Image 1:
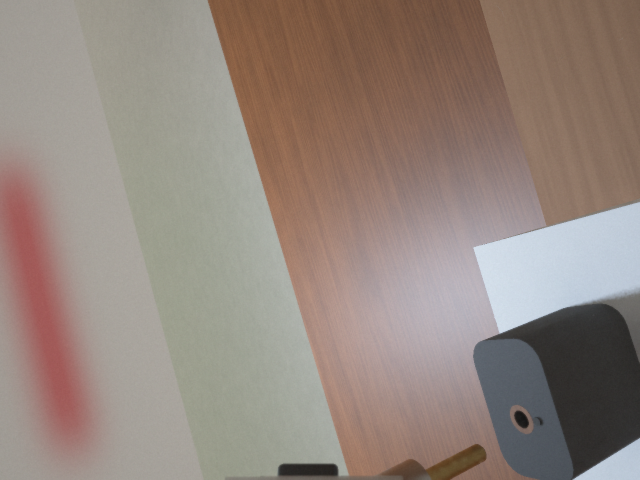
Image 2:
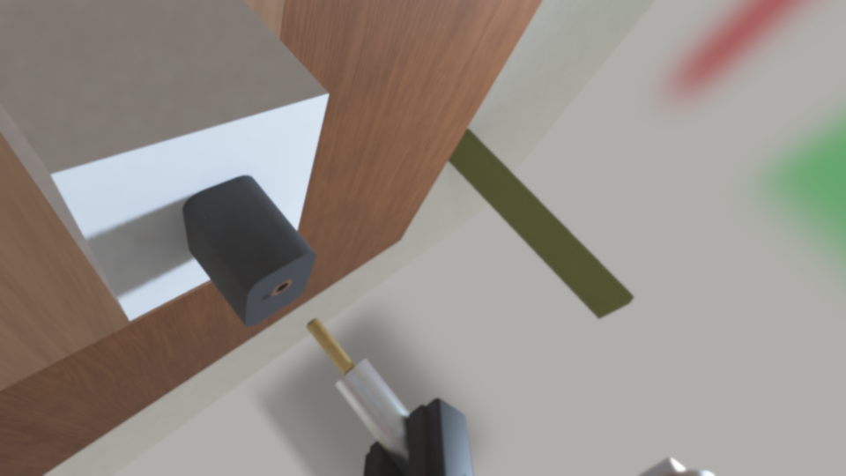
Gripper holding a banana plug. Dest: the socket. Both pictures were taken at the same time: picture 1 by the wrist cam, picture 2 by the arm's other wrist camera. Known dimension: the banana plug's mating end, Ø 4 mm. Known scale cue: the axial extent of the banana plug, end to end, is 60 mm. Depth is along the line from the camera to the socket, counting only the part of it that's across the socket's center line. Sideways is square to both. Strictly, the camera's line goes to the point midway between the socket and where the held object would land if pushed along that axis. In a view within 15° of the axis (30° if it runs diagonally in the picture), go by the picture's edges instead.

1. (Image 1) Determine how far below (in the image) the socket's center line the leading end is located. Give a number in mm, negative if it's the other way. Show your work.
Leading end at (481, 451), socket at (521, 419)
Gap along the axis ≈ 14.1 mm
Pushed straight in, it lands at (524, 428)
Its miss has a component of 10.0 px down in the image
Scale that way ≈ 4.64 px/mm
Offset = 10.0 / 4.64 = 2.2 mm
So: 2.2

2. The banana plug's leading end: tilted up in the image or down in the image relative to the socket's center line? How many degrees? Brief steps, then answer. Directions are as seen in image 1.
Leading end at (481, 451)
10 mm back along its center line: (448, 469)
If it were straight, that would be at (448, 469)
The difference has a component of 0.0 px up in the image
At about 5.07 px/mm, that's 0.0 / 5.07 = 0.0 mm
Its back end leans asin(0.0 / 10) = 0° that way
So: 0°
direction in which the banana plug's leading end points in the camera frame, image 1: [0.86, -0.21, 0.47]
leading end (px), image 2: (311, 321)
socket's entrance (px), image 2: (281, 287)
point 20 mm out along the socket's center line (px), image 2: (323, 340)
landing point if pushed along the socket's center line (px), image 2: (282, 284)

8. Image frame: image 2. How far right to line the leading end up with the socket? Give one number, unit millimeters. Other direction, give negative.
-0.6

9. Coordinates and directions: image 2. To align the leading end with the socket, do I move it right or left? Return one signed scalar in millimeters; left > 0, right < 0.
0.6
